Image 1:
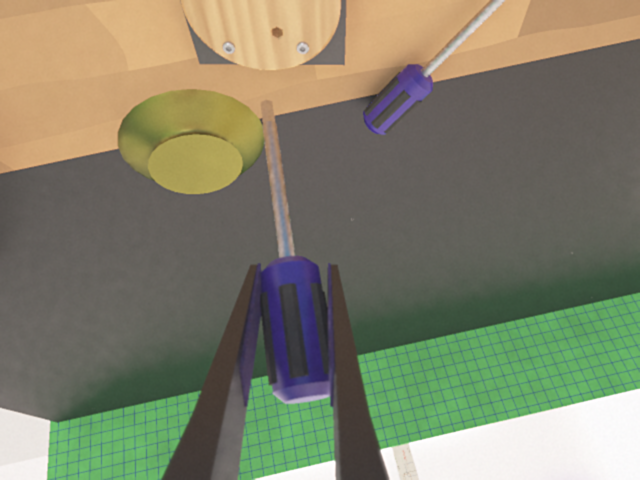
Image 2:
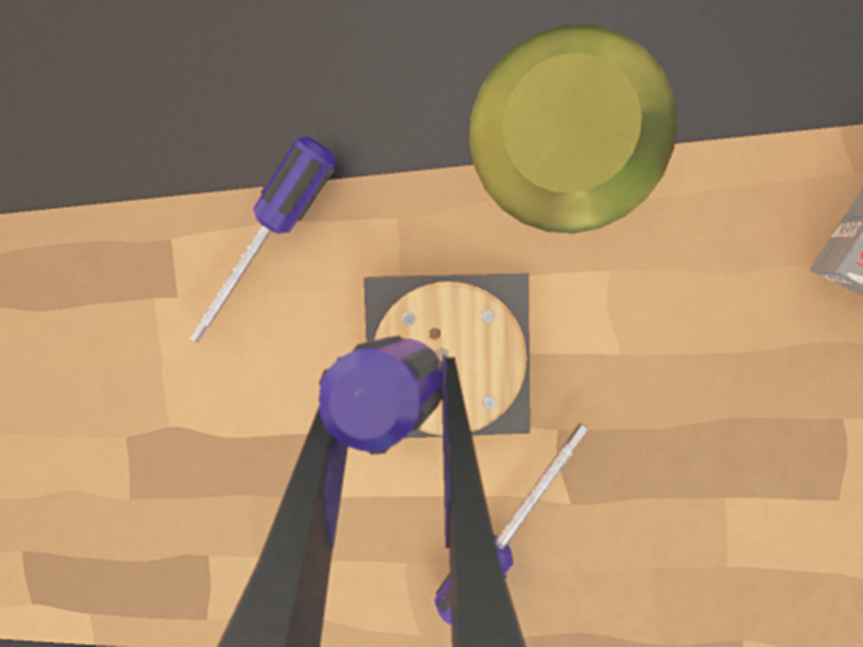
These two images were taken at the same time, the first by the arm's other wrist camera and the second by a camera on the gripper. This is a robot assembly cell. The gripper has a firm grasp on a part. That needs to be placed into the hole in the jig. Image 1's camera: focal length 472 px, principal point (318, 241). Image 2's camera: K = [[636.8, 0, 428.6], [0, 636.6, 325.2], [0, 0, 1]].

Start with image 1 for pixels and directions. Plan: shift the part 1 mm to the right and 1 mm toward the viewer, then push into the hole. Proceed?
Not yet. That move goes the wrong way. Tilt the part's rear end 12 deg to the left and 3 deg toward the viewer, pivoting on its tip. Move the part 1 mm to the right and 1 mm away from the viewer. Then push it straight in.
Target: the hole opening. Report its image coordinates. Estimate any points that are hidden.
(277, 33)
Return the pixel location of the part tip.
(266, 103)
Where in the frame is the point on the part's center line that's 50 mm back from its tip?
(283, 224)
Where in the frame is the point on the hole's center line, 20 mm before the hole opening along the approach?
(272, 67)
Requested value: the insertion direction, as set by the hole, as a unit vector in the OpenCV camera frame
[0.04, -0.88, 0.48]
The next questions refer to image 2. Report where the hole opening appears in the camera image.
(435, 334)
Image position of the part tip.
(442, 354)
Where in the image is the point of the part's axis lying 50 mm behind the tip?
(417, 370)
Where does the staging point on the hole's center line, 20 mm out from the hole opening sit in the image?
(437, 341)
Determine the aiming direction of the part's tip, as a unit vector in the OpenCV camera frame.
[0.15, -0.04, 0.99]
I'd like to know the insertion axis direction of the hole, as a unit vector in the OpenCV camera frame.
[-0.04, -0.12, 0.99]
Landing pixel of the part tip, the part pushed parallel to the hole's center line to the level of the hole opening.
(436, 337)
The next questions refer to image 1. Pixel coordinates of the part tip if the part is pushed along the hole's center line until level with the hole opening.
(275, 30)
